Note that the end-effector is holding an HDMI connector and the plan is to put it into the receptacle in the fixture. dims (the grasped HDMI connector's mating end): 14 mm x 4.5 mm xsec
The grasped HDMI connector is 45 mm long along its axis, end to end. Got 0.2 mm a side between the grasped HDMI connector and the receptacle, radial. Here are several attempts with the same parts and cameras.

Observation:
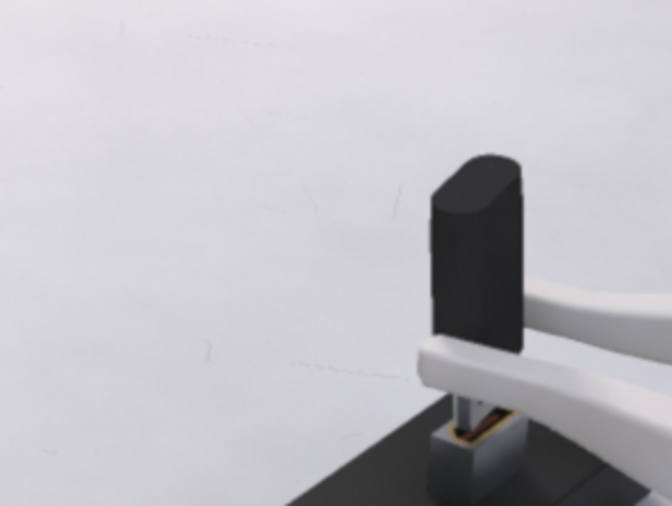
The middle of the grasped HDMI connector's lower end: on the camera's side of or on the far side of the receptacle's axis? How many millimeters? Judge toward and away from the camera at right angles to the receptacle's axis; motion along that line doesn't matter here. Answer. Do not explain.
2 mm to the camera's side
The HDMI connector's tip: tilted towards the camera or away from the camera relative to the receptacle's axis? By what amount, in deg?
7.5 degrees away
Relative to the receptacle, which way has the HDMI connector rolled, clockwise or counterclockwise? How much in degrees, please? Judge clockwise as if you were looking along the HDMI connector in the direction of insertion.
2.6 degrees counterclockwise
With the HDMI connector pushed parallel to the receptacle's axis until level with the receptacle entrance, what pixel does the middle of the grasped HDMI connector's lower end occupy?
(477, 427)

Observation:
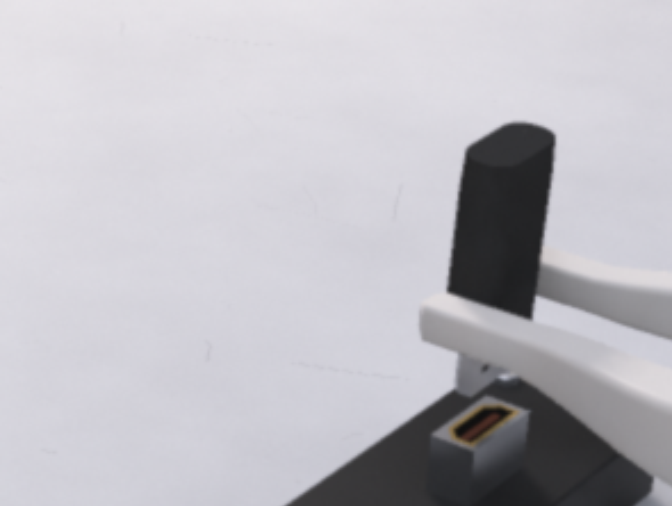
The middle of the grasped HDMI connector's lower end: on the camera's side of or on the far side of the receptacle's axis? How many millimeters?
4 mm to the far side
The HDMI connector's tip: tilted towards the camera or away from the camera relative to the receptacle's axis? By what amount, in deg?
1.7 degrees away
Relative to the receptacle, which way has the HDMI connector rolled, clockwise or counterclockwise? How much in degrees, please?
0.0 degrees
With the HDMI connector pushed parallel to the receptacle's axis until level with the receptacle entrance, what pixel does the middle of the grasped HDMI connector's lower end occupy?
(477, 410)

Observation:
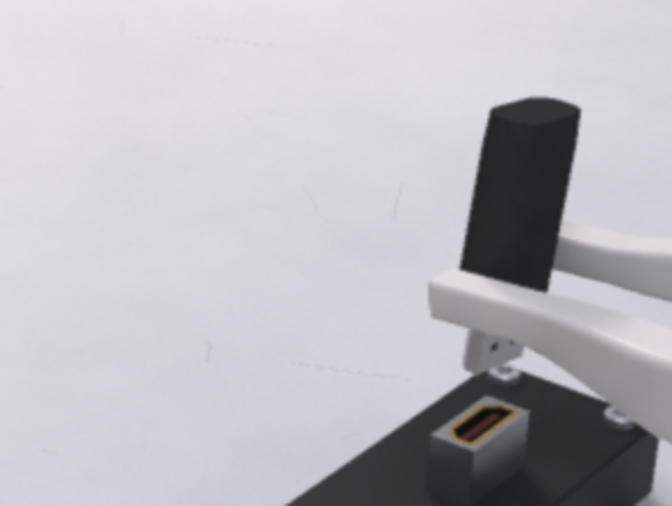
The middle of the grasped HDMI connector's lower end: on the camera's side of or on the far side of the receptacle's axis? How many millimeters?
2 mm to the camera's side
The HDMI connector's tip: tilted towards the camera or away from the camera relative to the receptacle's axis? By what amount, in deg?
6.9 degrees towards
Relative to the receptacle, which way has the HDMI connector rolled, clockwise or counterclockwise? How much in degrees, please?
2.7 degrees clockwise
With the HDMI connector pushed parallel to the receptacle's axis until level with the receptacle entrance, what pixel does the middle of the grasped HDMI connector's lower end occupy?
(481, 427)

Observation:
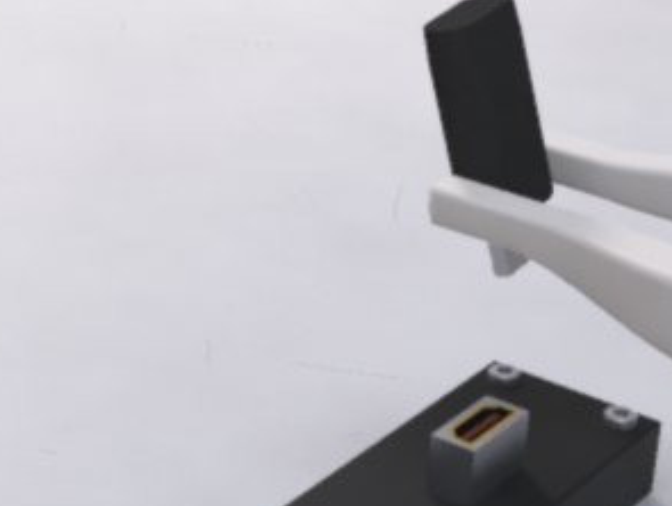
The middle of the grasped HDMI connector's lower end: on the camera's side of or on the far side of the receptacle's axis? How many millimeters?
9 mm to the far side
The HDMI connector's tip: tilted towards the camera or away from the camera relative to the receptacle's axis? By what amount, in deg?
3.8 degrees towards
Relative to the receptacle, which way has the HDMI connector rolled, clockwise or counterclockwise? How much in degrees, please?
0.0 degrees
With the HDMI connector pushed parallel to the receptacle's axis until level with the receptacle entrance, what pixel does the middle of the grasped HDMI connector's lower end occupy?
(504, 400)

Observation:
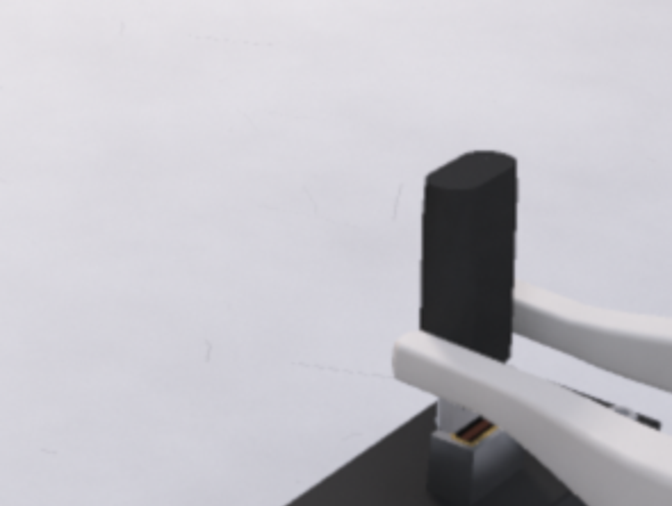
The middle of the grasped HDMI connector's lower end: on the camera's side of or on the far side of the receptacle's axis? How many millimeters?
5 mm to the camera's side
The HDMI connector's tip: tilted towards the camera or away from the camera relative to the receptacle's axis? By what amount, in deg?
2.7 degrees towards
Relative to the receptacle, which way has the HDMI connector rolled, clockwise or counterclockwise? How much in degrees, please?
0.1 degrees clockwise
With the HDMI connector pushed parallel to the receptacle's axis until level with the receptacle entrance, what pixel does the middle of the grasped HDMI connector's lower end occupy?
(461, 436)

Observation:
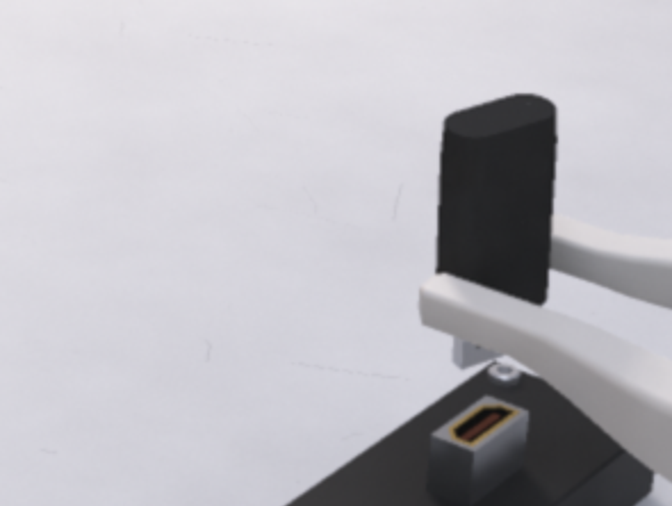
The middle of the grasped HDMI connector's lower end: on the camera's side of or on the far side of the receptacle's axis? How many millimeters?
6 mm to the camera's side
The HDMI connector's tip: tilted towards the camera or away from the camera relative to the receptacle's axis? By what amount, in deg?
5.1 degrees away
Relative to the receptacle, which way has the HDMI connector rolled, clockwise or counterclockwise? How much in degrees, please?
23.4 degrees clockwise
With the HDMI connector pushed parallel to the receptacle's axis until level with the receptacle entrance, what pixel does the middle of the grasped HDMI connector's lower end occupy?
(479, 440)

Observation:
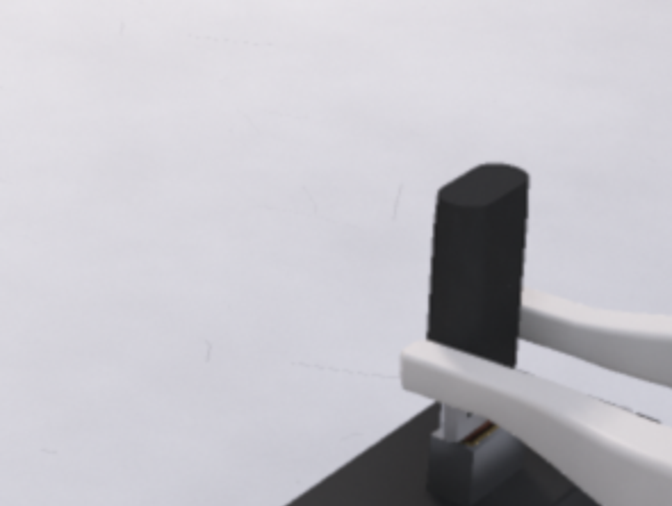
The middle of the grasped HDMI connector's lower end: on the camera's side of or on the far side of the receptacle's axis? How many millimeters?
4 mm to the camera's side
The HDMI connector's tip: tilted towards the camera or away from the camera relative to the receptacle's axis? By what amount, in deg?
0.1 degrees towards
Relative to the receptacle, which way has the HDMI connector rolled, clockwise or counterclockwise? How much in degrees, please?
0.3 degrees clockwise
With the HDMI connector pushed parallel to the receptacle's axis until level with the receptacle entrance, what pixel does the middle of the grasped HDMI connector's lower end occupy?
(466, 431)
